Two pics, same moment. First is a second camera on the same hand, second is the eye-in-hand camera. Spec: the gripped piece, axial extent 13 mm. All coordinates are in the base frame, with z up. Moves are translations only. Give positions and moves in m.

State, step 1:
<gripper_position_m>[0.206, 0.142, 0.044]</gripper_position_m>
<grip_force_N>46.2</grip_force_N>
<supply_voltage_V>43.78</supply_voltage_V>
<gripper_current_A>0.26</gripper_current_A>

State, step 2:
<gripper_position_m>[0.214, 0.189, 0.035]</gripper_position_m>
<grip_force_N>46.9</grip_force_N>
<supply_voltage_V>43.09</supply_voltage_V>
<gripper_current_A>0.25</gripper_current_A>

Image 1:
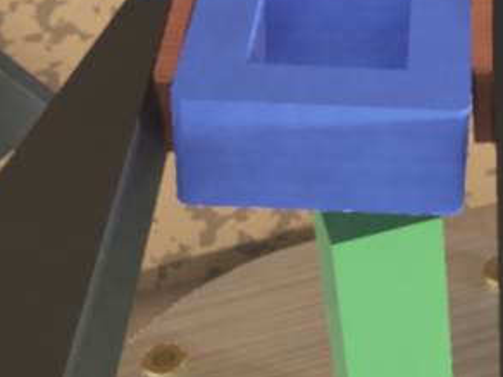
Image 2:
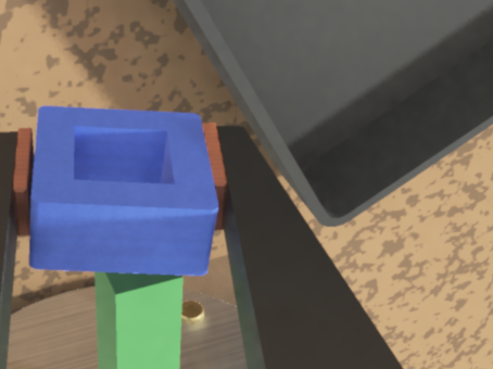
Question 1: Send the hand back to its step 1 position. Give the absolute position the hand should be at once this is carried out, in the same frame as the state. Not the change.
[0.206, 0.142, 0.044]
